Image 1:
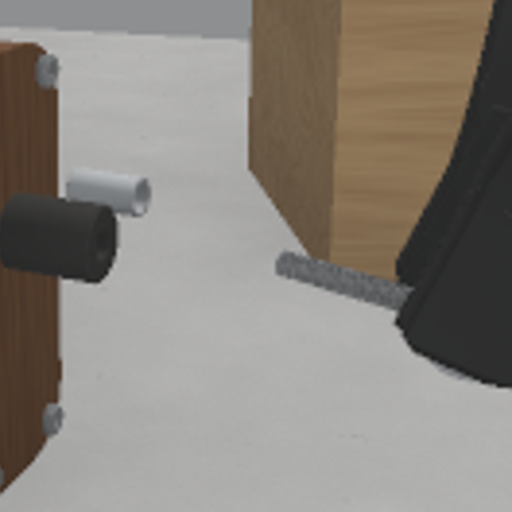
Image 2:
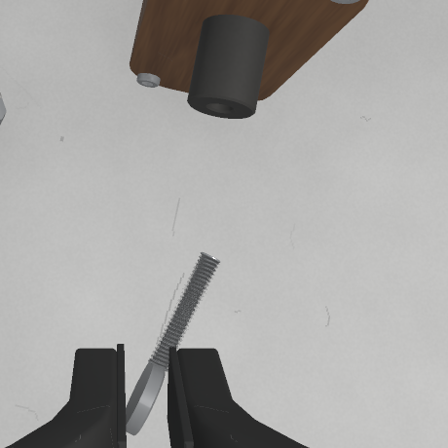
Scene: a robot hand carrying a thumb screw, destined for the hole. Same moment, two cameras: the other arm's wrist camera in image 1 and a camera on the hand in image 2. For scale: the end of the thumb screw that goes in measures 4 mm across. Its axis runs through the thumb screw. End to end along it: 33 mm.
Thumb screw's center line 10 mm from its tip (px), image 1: (345, 281)
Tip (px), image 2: (210, 256)
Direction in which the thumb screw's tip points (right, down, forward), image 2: [0.45, -0.88, 0.15]
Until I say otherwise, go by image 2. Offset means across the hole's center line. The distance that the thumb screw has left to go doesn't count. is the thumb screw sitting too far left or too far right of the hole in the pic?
too far right
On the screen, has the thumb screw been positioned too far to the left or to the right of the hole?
It has been positioned too far to the right.
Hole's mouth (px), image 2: (220, 108)
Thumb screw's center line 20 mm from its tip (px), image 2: (160, 360)
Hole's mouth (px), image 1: (103, 244)
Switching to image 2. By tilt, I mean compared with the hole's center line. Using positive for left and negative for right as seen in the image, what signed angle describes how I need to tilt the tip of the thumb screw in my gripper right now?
15°
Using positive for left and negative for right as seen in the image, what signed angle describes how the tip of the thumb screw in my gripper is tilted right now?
-15°
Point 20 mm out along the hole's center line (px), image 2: (200, 214)
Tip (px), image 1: (281, 262)
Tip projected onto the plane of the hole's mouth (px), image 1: (111, 236)
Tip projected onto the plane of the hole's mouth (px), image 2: (237, 111)
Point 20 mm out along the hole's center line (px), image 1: (228, 264)
